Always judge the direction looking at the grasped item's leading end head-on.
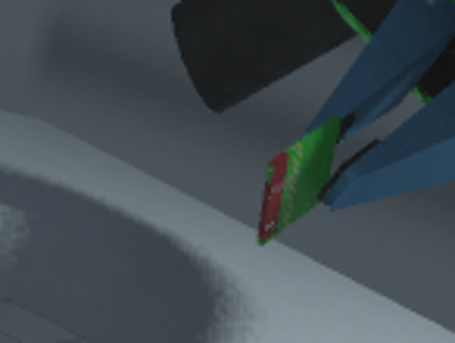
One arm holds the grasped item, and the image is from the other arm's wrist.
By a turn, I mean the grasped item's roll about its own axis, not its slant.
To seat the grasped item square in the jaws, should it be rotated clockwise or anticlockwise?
clockwise

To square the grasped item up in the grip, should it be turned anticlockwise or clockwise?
clockwise
